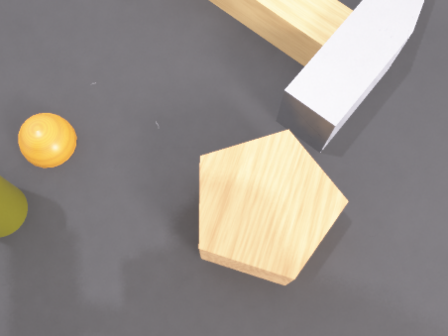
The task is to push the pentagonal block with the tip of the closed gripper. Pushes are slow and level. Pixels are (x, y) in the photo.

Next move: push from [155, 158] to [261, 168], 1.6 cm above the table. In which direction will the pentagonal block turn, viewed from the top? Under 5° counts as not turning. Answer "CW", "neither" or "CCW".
CW
